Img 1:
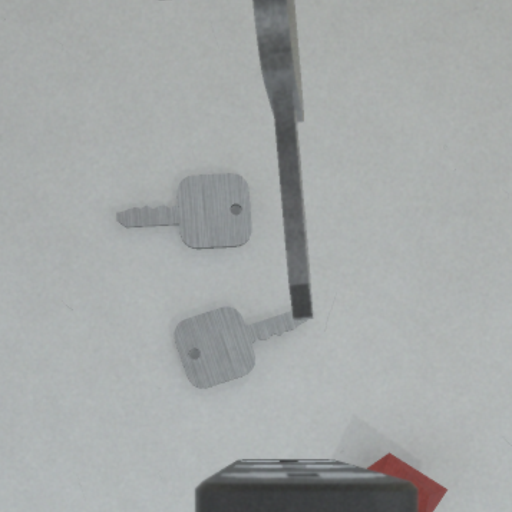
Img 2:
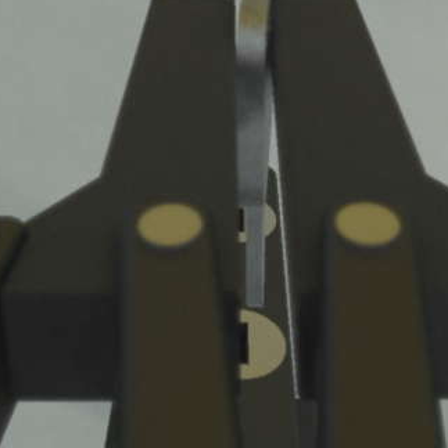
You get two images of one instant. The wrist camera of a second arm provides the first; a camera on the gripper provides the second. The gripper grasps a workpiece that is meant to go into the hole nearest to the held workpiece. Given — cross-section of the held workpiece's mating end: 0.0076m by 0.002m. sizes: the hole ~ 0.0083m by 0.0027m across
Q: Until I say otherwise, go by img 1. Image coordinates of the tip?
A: (303, 318)
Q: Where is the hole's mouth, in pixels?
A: (294, 466)
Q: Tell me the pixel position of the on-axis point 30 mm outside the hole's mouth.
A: (294, 192)
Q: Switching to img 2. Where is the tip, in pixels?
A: (255, 300)
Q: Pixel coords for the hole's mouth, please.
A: (239, 342)
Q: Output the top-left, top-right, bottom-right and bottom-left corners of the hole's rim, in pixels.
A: (230, 321), (247, 322), (249, 365), (230, 363)
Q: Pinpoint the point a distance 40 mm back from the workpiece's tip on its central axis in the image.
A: (257, 30)
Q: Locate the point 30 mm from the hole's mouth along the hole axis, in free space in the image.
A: (258, 168)
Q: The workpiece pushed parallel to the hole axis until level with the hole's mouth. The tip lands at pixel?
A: (245, 389)
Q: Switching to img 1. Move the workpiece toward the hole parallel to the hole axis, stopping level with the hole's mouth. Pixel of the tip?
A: (303, 468)
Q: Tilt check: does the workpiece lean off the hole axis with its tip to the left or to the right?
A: right
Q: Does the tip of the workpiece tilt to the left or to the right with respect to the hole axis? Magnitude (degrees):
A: right, 5.1°
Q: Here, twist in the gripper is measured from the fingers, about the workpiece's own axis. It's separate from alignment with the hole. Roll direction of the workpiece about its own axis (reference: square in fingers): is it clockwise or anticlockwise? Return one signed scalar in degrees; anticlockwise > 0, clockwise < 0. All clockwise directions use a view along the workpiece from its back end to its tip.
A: -5.0
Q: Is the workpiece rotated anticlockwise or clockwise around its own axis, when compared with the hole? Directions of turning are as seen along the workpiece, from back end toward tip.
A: clockwise
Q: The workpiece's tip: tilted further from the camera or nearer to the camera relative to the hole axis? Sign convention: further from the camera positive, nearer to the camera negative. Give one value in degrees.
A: 1.4
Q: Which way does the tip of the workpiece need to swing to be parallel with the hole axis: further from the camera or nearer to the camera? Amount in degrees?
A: nearer, 1.4°
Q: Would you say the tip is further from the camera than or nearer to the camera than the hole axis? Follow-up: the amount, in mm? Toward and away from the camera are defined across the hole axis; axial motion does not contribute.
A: nearer, 8.5 mm
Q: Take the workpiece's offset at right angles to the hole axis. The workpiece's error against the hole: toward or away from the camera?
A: Toward
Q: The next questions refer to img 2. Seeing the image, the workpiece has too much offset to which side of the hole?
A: The right
